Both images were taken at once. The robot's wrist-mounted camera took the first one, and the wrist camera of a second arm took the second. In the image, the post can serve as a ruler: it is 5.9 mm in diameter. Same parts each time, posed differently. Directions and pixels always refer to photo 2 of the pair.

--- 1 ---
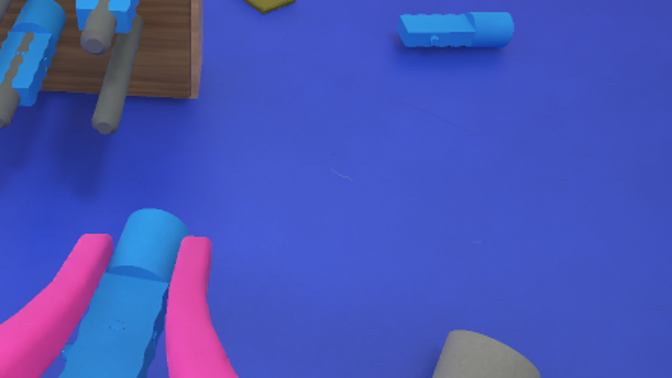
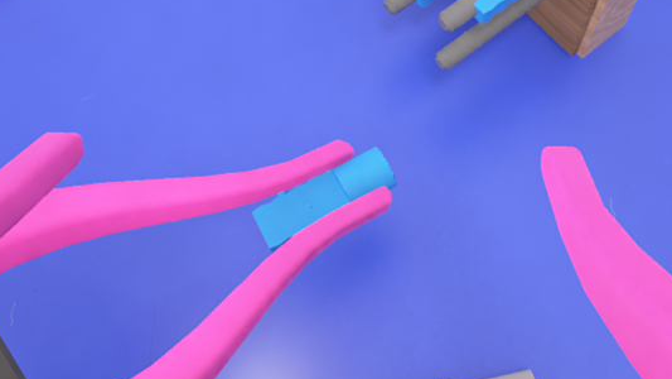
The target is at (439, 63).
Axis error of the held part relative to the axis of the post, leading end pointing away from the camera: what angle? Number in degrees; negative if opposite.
-1.9
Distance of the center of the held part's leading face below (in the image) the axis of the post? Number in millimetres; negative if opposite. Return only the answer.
+13
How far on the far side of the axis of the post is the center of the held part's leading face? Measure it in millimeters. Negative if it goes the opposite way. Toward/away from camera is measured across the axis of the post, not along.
-10
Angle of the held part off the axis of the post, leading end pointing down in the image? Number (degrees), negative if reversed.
+8.6
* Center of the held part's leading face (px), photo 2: (385, 166)

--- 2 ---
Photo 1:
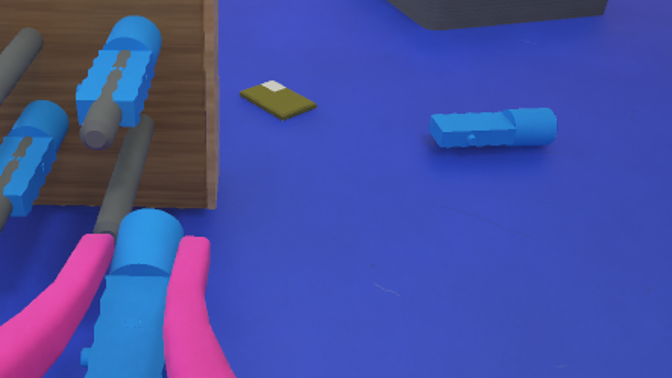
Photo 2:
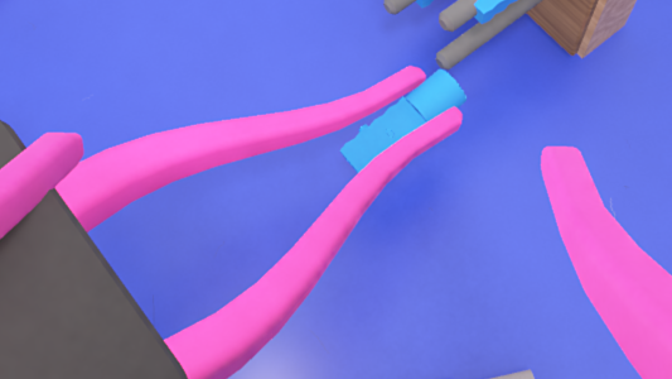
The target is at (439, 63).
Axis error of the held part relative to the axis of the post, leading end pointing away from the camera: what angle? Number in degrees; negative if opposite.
-5.9
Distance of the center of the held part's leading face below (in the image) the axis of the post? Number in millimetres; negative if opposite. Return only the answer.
+7
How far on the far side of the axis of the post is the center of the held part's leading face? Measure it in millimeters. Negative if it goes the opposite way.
-7
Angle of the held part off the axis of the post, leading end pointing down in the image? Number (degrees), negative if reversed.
-2.8
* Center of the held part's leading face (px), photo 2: (453, 84)

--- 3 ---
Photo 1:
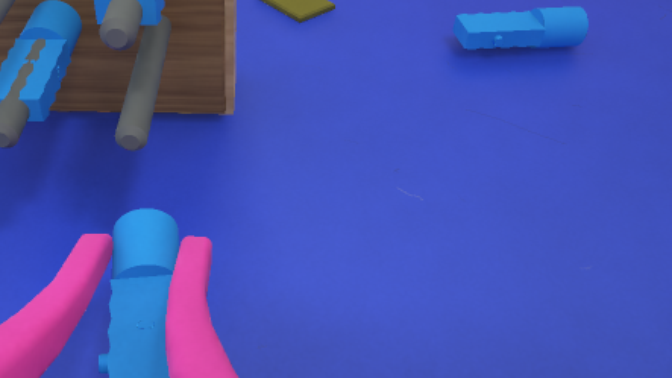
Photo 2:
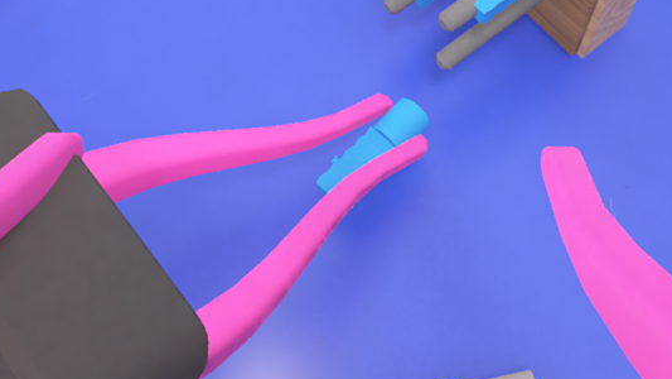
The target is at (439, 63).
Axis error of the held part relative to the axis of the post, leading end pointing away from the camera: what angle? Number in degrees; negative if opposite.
+2.8
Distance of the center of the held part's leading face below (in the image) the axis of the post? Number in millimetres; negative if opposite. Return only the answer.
+7
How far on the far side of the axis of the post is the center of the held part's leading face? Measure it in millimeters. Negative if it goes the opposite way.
+9
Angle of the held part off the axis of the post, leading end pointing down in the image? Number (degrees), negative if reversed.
-7.8
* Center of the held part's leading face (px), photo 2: (416, 111)

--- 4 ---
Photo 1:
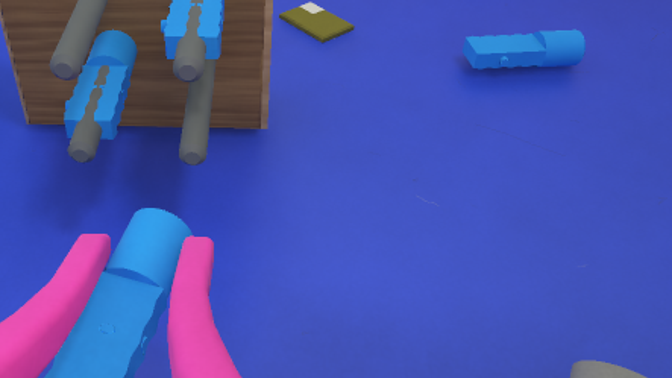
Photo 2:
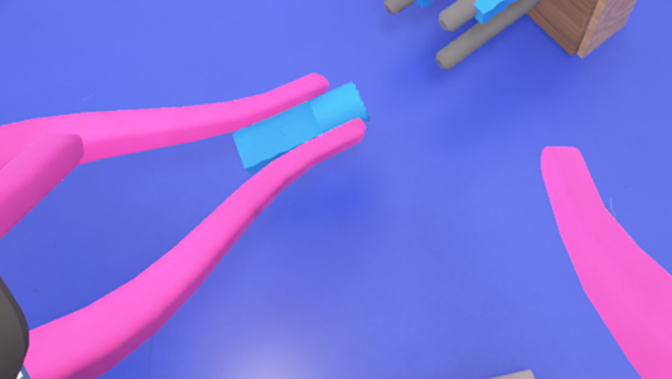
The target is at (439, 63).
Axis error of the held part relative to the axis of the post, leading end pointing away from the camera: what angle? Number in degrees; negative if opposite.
-12.6
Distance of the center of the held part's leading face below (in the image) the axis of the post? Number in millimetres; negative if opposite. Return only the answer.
-4
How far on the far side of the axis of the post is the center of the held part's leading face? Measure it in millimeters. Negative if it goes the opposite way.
-4
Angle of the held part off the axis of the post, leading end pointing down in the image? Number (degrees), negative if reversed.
+12.0
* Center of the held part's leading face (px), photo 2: (361, 100)

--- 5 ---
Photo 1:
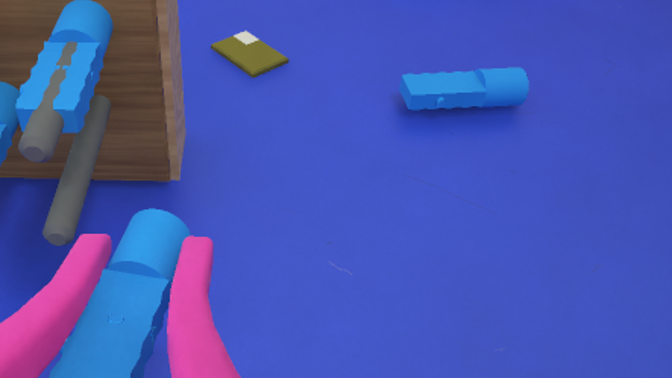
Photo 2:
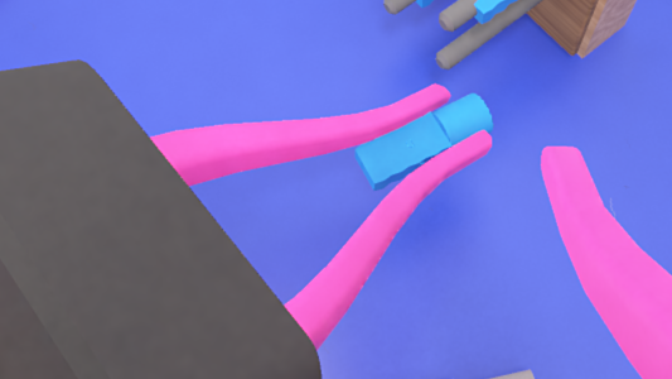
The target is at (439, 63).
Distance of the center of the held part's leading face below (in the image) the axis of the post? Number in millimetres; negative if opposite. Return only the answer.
+17
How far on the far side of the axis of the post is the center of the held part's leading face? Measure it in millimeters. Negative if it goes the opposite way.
-12
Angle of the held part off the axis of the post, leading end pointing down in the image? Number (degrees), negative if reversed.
+10.8
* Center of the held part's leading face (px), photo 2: (481, 112)

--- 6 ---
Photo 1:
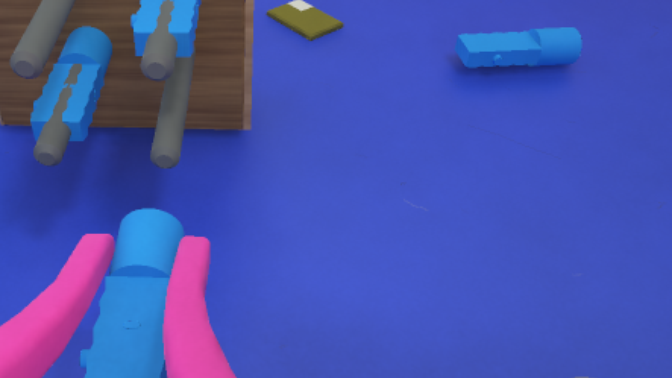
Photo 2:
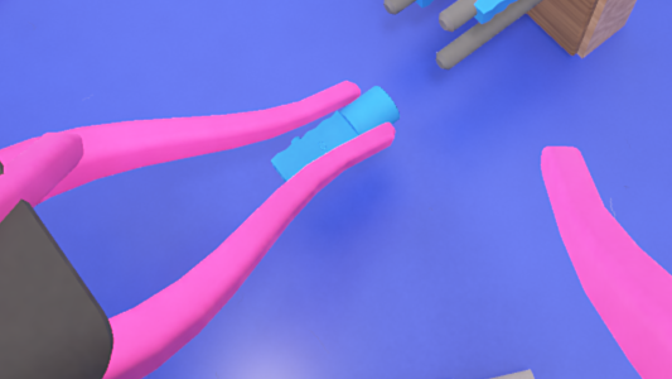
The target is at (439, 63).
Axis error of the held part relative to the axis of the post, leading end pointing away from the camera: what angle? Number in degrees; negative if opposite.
0.0
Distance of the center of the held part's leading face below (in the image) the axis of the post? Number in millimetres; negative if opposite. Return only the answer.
0
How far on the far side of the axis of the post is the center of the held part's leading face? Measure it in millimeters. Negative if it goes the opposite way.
0
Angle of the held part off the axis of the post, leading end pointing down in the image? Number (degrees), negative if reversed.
0.0
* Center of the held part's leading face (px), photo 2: (387, 102)
